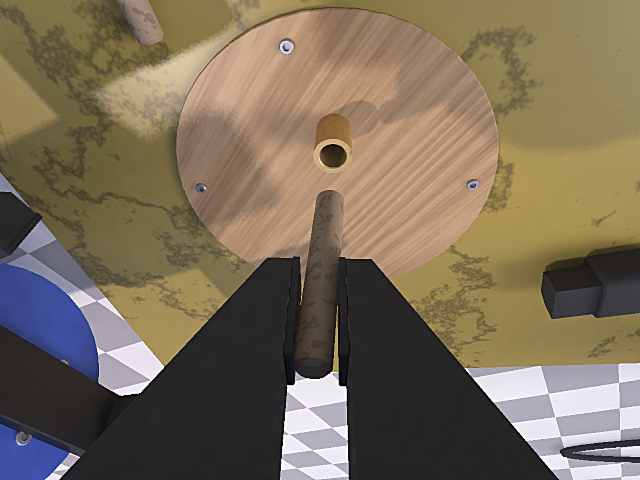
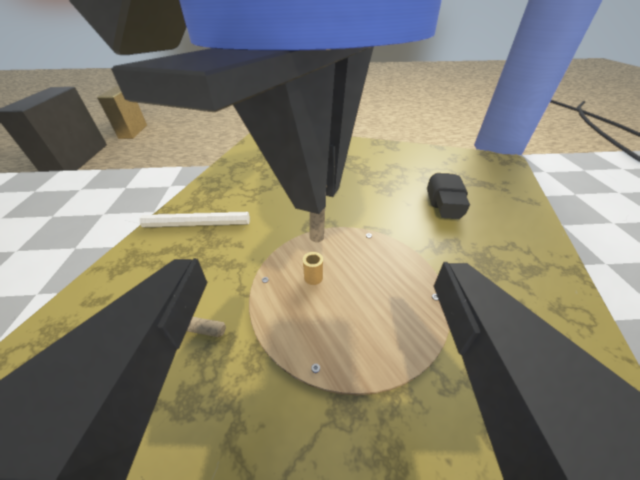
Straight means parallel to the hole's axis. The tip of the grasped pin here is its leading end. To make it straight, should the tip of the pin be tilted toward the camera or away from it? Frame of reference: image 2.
The tip should be tilted 3.2° toward the camera.
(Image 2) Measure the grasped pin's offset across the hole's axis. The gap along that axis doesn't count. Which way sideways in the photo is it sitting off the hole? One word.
right
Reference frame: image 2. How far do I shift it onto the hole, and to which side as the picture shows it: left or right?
2.5 mm to the left
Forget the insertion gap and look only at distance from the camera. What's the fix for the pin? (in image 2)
Move it away from the camera.
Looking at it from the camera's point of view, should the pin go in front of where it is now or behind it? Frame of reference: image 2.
behind
